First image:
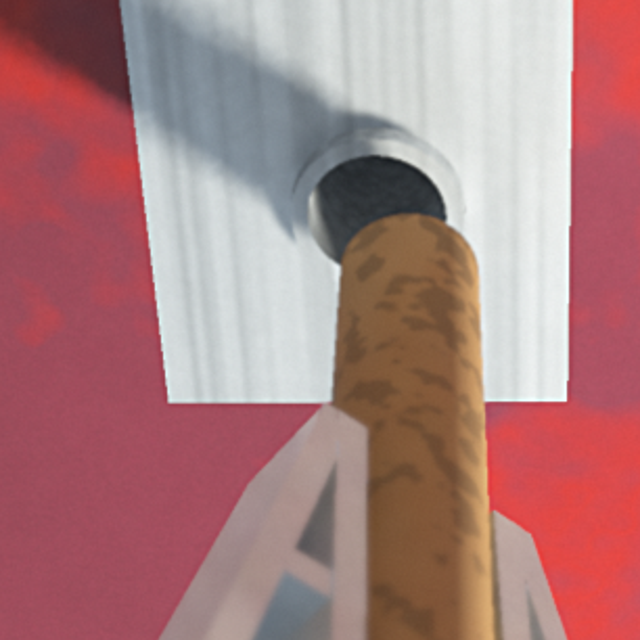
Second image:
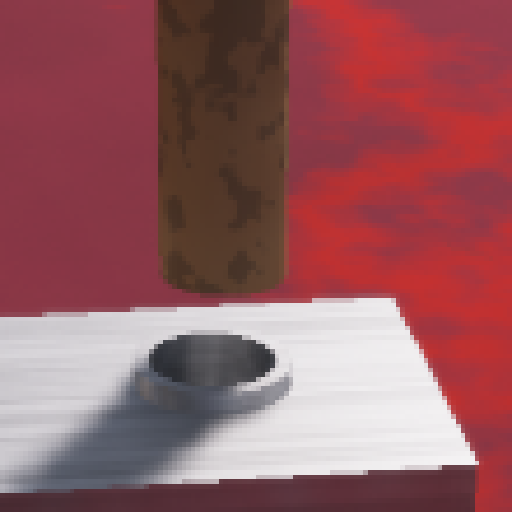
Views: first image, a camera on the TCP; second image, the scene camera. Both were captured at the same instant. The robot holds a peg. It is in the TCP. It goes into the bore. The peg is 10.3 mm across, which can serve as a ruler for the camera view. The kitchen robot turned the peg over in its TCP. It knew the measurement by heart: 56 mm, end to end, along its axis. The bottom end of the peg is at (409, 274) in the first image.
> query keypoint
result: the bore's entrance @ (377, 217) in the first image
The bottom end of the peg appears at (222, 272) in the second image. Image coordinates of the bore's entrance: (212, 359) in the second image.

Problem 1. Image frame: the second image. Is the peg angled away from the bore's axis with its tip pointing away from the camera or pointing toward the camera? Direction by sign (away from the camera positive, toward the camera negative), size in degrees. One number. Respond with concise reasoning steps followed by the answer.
Tip at (222, 272)
20 mm back along its center line: (223, 22)
If it were straight, that would be at (222, 25)
The difference has a component of 3.1 px away from the camera
At about 4.32 px/mm, that's 3.1 / 4.32 = 0.7 mm
Its tail end leans asin(0.7 / 20) = 2° that way, so its tip points toward the camera
Final answer: -2
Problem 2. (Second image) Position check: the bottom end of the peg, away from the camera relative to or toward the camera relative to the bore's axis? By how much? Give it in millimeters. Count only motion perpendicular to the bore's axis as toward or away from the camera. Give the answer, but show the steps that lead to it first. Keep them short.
The second image: tip at (222, 272), bore at (212, 359)
The first image: tip at (409, 274), bore at (377, 217)
Let g be the gap along the axis, d the offset away from the second image's camera, and s the offset to the right in the second image
s ≈ 0.9 mm
In the second image it looks 6.9 mm out along the axis: 0.91 g + 0.41 d = 6.9
In the first image it looks 2.8 mm across the axis (right is positive): 1.0 d - 0.03 s = 2.8
Solving: g = 6.3 mm, d = 2.8 mm
Final answer: Away, 2.8 mm
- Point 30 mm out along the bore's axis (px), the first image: (351, 450)
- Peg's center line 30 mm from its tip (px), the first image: (405, 529)
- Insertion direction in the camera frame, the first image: [0.04, -0.58, 0.81]
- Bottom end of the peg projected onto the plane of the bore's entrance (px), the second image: (222, 344)
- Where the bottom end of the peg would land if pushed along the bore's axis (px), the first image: (412, 232)
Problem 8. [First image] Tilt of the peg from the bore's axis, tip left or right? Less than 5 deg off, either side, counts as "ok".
ok
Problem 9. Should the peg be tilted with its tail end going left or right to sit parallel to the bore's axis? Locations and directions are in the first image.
Left
